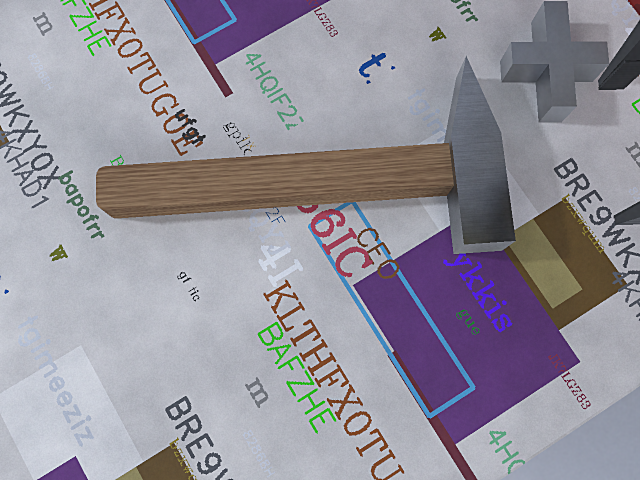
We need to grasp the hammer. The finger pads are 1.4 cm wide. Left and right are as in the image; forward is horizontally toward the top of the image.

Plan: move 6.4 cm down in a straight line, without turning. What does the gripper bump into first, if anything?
Nothing
